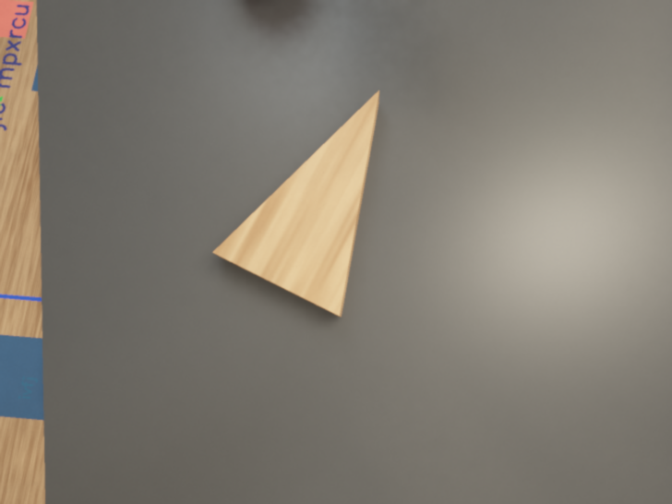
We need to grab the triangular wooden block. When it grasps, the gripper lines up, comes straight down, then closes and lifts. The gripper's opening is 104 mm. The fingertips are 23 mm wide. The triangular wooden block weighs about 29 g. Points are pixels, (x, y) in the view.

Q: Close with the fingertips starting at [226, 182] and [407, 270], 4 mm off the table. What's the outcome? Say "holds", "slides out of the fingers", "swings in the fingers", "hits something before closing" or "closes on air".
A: holds
